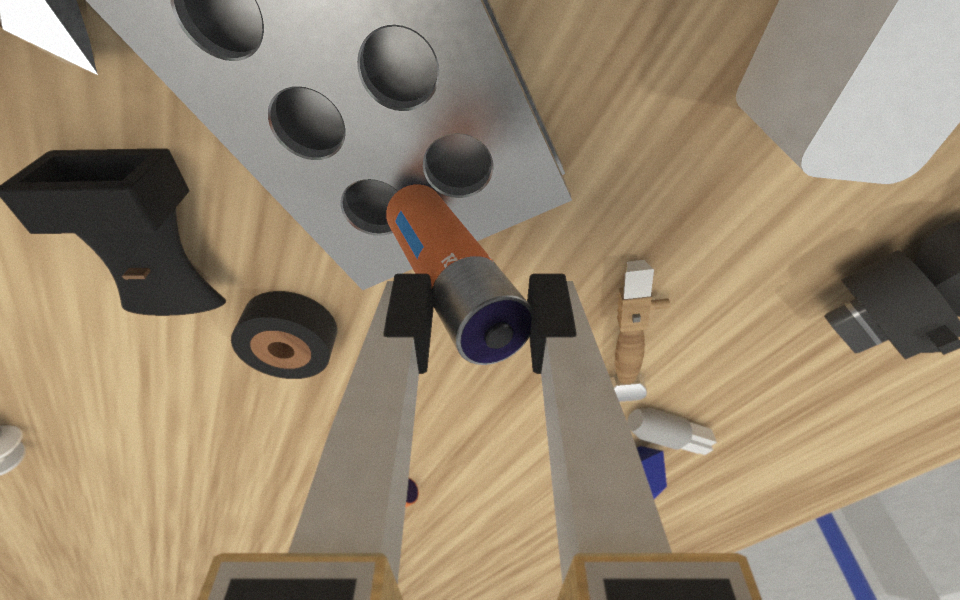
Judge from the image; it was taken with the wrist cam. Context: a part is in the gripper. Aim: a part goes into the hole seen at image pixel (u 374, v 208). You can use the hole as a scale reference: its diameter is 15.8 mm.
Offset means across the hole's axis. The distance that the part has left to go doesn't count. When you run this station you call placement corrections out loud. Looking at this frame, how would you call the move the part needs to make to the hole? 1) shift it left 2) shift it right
1
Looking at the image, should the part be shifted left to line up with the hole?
Yes
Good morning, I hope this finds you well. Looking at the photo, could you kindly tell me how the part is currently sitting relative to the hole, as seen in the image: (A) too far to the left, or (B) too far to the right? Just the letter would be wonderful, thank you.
B
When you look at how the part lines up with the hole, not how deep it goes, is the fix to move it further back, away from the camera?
Yes
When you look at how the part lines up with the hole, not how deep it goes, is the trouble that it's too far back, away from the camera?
No
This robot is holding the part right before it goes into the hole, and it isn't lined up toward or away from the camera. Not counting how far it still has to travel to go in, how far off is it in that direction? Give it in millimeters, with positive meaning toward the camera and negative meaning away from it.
+4.5 mm
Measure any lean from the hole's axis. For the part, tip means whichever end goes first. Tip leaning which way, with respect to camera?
Away from the camera.
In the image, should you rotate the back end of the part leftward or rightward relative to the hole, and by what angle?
Leftward, 19°
